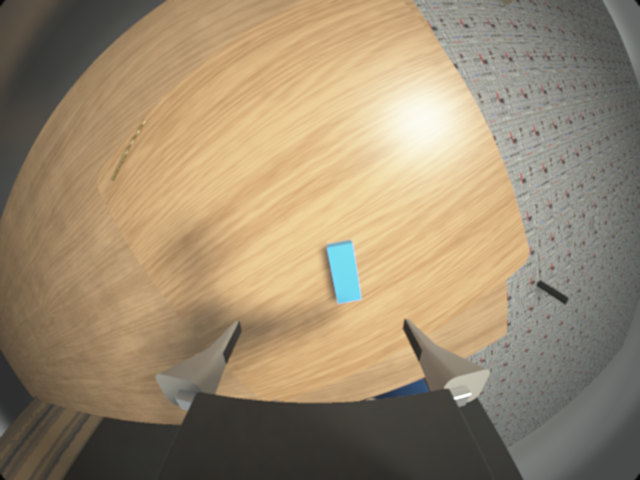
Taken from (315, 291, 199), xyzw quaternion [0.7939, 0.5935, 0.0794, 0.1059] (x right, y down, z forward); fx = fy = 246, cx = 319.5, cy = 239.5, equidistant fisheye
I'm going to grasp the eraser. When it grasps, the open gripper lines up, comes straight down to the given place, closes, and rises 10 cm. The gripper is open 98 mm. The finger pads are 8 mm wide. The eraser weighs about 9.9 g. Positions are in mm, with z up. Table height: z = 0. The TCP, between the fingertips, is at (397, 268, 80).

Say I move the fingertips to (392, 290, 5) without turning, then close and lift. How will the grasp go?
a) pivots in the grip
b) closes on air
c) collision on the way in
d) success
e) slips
d

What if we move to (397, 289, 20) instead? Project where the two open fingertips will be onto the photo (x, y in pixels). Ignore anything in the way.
(285, 278) and (405, 275)

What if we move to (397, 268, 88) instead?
(237, 333) and (407, 331)

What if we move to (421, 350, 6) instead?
(362, 277) and (460, 272)

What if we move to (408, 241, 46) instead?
(228, 318) and (356, 319)

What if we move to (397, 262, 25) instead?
(253, 288) and (375, 287)

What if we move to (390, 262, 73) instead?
(230, 311) and (389, 311)

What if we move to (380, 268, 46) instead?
(244, 279) and (385, 277)

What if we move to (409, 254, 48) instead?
(242, 318) and (374, 317)
